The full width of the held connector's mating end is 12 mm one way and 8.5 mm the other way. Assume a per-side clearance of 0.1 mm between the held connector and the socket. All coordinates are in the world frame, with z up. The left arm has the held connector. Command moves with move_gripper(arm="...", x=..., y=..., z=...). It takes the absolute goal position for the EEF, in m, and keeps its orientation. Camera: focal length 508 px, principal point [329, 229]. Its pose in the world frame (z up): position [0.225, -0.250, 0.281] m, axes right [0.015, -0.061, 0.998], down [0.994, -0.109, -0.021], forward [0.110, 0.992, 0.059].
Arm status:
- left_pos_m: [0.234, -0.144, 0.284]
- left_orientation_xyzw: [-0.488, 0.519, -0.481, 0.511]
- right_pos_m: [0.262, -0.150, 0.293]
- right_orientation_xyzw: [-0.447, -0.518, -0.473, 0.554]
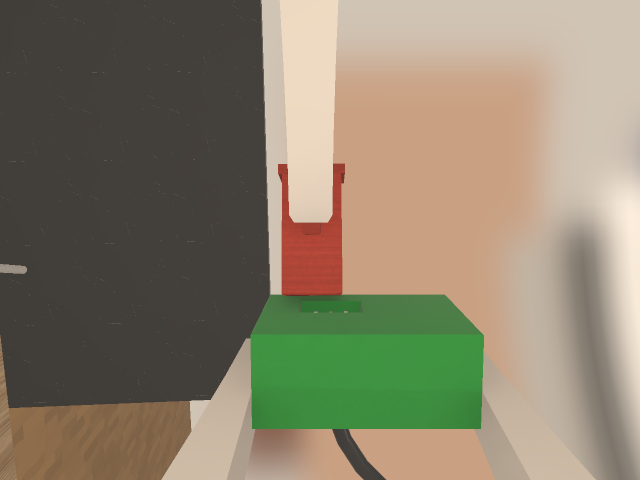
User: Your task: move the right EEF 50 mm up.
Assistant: move_gripper(arm="right", x=0.262, y=-0.150, z=0.343)
